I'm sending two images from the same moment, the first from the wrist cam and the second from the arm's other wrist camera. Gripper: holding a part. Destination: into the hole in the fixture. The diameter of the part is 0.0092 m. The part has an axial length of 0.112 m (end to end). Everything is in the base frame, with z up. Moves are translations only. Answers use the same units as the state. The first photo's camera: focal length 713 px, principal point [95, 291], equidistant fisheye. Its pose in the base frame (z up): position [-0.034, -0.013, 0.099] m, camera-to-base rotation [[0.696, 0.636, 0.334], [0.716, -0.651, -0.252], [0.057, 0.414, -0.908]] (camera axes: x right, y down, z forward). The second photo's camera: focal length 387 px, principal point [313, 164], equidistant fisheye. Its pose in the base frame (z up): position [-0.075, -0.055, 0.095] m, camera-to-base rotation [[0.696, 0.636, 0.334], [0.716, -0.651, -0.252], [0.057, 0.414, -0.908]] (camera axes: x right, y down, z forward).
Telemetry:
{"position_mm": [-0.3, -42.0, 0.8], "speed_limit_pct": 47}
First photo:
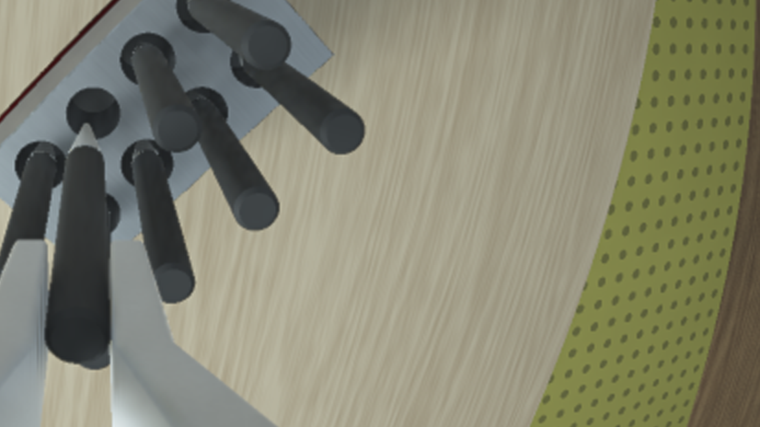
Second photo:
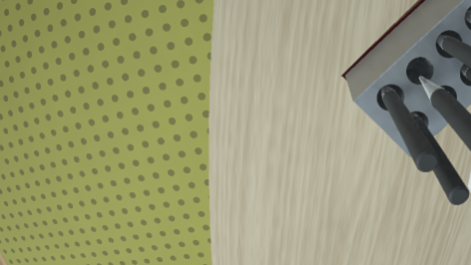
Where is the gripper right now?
[-0.3, -42.0, 0.8]

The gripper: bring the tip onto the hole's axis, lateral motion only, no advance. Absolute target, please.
[-0.2, -39.6, 1.0]
